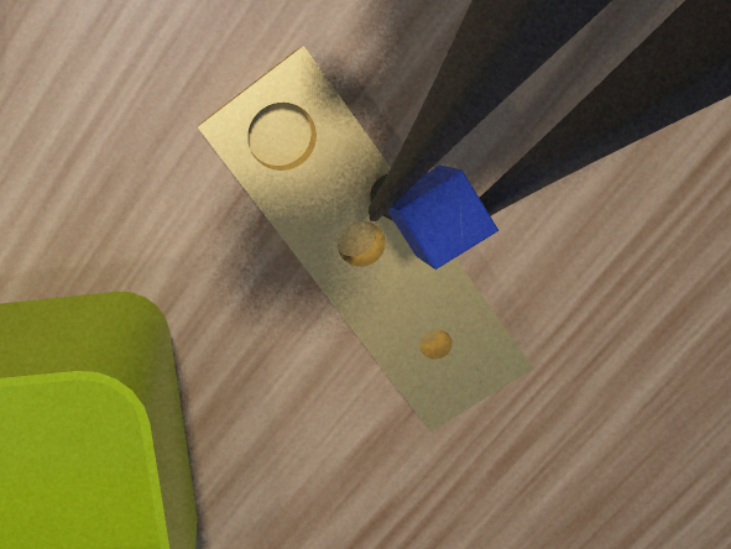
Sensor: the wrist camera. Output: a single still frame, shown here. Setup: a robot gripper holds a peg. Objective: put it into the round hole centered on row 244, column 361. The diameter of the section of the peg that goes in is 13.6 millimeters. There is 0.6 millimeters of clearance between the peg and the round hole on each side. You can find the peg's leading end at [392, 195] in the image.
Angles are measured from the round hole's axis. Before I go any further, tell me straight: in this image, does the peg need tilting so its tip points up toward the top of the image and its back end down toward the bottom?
Yes
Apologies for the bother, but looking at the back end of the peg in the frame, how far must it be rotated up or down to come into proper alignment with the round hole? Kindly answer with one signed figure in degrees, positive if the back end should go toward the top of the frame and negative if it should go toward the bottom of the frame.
-3°
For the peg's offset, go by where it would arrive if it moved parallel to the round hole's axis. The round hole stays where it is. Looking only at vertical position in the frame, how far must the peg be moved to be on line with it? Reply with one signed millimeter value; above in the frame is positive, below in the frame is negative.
-15.8 mm
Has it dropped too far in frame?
No
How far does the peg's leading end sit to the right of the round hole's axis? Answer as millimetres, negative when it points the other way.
8.4
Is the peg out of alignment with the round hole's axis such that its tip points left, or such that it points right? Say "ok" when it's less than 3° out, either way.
ok
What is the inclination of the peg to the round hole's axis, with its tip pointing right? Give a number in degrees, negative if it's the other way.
-1
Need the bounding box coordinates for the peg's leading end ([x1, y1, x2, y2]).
[370, 173, 414, 217]
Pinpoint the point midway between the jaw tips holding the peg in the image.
[417, 218]
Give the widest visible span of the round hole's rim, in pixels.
48
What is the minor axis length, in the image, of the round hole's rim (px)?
45
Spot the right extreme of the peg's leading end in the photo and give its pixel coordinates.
[414, 195]
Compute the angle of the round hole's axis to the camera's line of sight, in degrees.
23
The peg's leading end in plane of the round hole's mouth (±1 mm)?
yes
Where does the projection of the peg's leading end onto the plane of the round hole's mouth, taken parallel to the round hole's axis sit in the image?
[391, 194]
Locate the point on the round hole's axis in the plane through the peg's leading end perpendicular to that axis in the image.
[361, 244]
